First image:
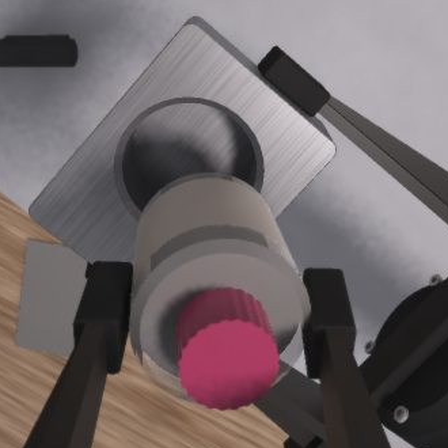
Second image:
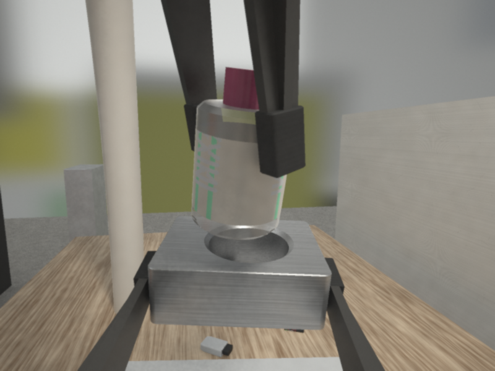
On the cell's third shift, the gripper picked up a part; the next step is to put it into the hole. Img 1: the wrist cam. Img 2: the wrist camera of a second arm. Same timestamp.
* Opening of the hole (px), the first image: [189, 170]
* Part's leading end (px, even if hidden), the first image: [206, 236]
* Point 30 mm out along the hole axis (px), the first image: [181, 209]
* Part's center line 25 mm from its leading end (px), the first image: [214, 281]
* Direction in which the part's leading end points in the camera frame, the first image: [-0.15, -0.22, 0.96]
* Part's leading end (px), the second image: [235, 219]
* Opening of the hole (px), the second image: [249, 240]
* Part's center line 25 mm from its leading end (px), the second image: [241, 160]
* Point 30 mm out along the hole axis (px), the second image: [252, 176]
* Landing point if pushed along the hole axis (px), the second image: [233, 252]
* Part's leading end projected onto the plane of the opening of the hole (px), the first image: [208, 215]
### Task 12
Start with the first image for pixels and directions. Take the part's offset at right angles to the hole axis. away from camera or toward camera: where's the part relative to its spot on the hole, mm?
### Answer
away from camera, 12 mm
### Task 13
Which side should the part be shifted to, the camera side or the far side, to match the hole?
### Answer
The camera side, 12 mm.
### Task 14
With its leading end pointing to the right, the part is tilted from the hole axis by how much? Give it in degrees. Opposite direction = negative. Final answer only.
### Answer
-6
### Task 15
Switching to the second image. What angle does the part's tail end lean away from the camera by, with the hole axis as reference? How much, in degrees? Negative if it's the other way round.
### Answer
-5
